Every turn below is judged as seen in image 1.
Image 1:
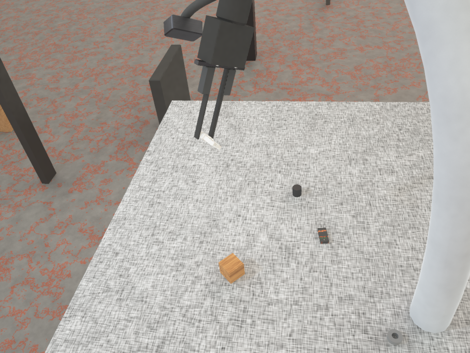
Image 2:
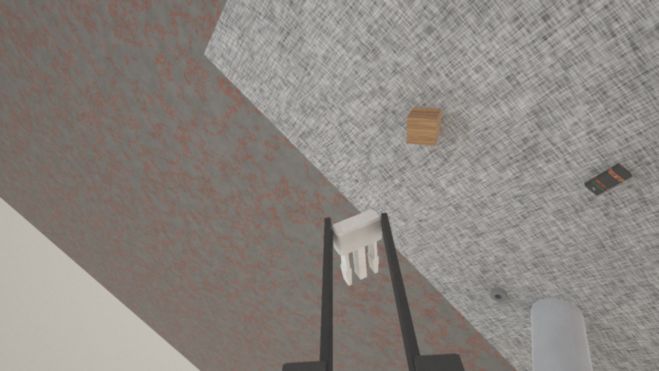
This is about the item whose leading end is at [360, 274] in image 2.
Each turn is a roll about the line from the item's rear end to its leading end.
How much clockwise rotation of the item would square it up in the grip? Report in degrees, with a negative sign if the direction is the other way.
-25.3
